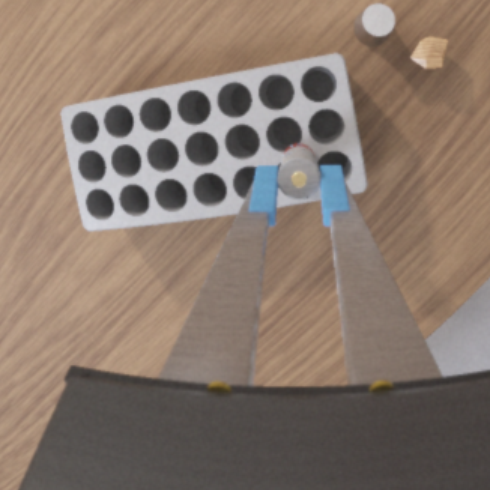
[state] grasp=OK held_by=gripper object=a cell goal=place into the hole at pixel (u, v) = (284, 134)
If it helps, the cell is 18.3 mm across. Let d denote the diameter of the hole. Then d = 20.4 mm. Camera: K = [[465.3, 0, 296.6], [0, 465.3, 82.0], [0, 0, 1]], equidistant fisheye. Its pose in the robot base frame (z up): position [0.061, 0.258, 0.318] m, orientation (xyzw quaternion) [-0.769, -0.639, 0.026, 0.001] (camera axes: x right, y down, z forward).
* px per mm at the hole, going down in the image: 1.8
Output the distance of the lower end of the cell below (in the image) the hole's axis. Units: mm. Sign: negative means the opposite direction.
13.8
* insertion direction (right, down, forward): [0.04, 0.03, 1.00]
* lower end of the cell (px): [299, 159]
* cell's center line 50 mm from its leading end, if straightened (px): [295, 173]
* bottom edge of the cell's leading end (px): [299, 175]
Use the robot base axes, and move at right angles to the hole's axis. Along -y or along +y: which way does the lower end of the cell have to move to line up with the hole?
-y
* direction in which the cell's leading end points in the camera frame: [0.00, 0.04, 1.00]
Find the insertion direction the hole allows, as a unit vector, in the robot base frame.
[0.00, 0.00, -1.00]
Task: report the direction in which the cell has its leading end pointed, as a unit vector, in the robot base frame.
[-0.01, -0.03, -1.00]
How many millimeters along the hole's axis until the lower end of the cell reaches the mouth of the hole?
Hard to tell from nearly end-on: about 0 to 12 mm. A side view would help.
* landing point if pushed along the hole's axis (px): [299, 159]
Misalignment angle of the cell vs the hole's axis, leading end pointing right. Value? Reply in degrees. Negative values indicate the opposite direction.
-2.0
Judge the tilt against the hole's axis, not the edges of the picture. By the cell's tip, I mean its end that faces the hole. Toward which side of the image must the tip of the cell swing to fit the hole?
Right
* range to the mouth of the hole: 26.1 cm
